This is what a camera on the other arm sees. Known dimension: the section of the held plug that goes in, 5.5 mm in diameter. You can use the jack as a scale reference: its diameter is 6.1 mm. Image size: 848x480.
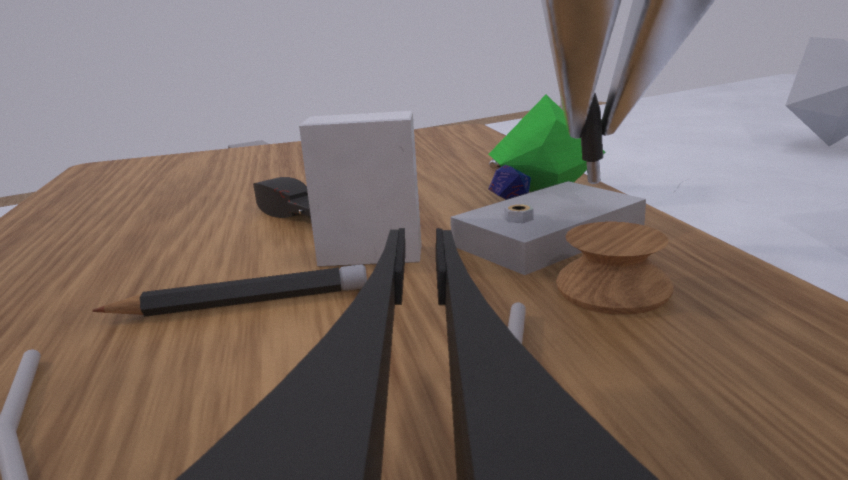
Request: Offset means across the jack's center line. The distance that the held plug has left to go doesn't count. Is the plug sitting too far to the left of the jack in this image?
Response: No
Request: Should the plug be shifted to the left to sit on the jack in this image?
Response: Yes
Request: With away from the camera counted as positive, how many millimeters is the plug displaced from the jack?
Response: 12.4 mm
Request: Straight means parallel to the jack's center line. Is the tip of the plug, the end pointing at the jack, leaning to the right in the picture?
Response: Yes
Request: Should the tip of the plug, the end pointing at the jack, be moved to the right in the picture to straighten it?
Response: No
